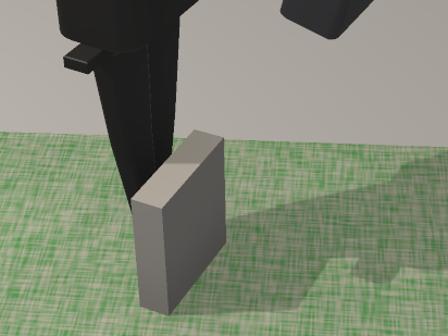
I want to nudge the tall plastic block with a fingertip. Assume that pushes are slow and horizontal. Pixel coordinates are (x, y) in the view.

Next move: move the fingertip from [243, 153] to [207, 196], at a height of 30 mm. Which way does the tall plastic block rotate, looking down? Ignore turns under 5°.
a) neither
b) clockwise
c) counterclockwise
a
